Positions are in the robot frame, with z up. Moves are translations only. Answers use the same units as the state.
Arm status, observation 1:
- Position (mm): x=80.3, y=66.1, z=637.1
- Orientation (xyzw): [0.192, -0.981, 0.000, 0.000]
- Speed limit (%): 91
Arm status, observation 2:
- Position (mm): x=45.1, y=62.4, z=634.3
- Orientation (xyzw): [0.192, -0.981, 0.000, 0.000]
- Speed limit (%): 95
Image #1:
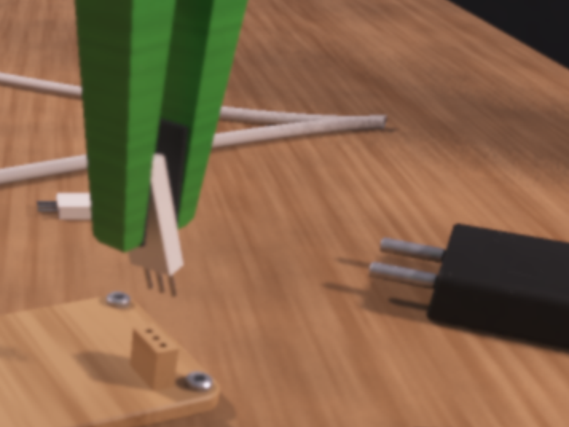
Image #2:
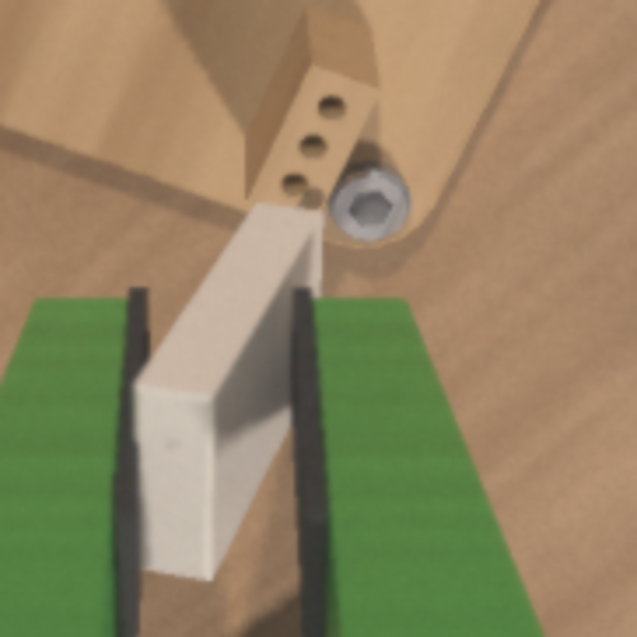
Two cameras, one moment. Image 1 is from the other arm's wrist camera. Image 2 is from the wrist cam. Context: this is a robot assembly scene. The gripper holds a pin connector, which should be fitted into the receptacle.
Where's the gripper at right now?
x=45.1, y=62.4, z=634.3
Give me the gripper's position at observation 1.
x=80.3, y=66.1, z=637.1
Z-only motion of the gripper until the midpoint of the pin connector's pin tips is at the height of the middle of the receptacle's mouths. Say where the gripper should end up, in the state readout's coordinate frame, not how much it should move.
x=45.1, y=62.4, z=621.7
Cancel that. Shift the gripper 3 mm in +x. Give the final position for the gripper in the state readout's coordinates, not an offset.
x=48.1, y=62.4, z=634.3
